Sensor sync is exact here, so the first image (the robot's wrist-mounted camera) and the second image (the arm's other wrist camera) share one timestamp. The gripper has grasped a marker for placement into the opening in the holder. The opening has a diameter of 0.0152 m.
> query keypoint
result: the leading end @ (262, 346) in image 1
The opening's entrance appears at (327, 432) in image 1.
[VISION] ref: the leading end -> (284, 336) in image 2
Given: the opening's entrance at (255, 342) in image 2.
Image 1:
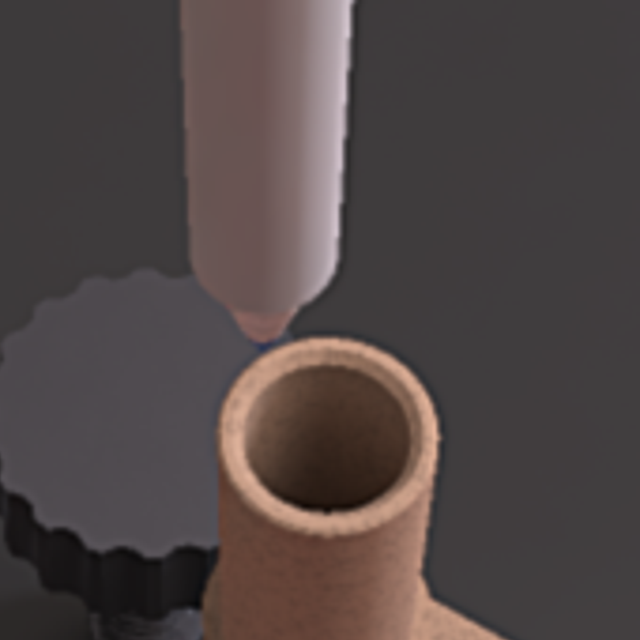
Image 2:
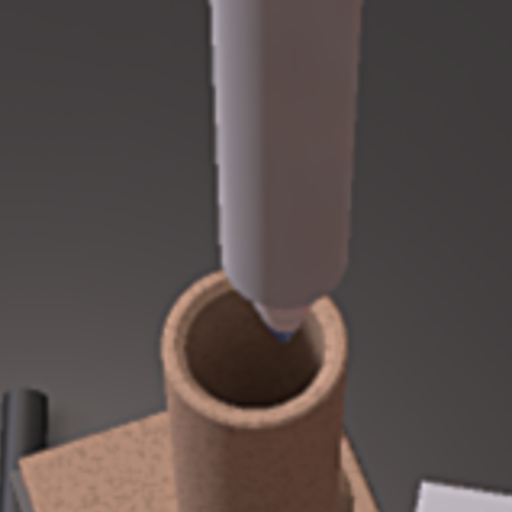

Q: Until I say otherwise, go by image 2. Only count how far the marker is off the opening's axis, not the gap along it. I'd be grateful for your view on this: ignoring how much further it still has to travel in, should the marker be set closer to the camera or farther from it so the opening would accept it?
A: farther
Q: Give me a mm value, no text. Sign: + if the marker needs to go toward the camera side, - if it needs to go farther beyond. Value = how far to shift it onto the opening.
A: -6
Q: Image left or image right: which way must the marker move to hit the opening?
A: Image left
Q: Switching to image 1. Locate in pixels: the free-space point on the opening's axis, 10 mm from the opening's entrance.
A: (330, 379)
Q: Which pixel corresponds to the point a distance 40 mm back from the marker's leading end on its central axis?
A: (265, 77)
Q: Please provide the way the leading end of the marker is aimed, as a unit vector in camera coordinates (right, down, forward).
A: [0.01, 0.53, 0.85]
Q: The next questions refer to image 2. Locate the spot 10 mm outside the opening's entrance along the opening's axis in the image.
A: (254, 295)
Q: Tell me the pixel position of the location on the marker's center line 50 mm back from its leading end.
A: (286, 35)
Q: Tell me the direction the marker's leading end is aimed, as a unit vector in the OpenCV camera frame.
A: [0.01, 0.53, 0.85]
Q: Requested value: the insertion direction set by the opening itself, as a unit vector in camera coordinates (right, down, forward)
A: [0.01, 0.53, 0.85]
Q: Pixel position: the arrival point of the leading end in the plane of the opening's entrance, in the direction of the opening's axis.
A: (283, 389)
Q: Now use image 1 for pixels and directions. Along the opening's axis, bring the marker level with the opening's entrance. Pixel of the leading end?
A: (262, 408)
